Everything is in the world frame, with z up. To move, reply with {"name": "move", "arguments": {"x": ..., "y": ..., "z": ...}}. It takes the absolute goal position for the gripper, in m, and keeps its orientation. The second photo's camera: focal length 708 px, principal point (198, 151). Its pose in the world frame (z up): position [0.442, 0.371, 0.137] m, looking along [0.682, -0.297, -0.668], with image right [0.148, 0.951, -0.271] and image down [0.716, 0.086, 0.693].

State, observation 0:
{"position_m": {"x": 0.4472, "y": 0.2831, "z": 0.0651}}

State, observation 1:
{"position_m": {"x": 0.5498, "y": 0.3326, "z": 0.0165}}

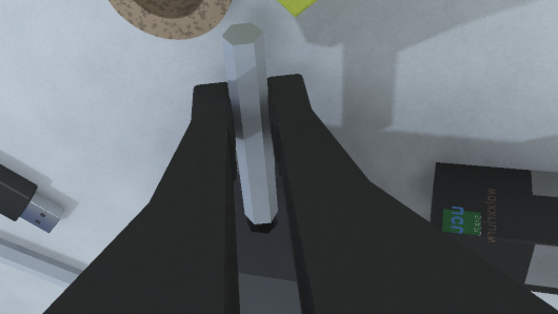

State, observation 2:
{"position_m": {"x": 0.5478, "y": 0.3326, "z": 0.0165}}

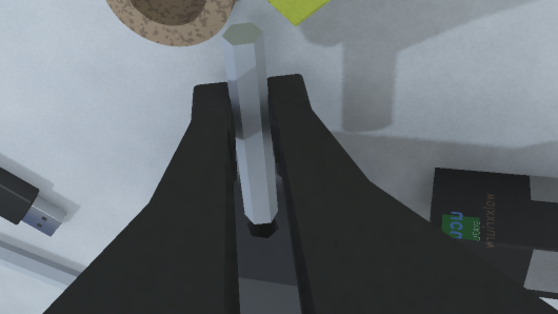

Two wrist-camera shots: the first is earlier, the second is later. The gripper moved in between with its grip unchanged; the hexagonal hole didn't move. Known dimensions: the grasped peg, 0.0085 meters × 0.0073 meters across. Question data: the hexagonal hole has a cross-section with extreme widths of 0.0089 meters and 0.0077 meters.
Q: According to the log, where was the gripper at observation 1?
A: {"x": 0.5498, "y": 0.3326, "z": 0.0165}
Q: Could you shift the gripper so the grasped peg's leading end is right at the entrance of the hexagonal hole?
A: {"name": "move", "arguments": {"x": 0.5573, "y": 0.3314, "z": 0.0132}}
